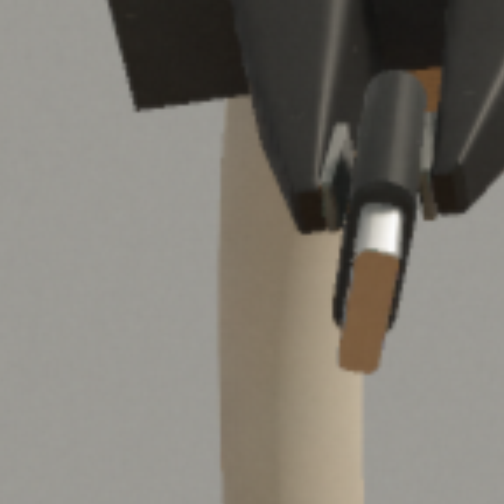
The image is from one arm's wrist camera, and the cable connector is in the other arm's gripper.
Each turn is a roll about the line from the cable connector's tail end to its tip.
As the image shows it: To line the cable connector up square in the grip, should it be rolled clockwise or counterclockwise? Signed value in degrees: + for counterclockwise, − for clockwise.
19

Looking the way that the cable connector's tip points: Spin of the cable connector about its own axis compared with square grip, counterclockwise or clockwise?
counterclockwise

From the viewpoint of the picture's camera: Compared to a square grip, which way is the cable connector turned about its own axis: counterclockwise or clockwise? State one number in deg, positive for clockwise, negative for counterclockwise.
19

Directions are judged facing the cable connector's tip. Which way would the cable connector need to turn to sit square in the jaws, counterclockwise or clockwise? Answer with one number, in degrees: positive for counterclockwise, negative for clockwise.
19

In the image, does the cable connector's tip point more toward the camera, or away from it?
toward
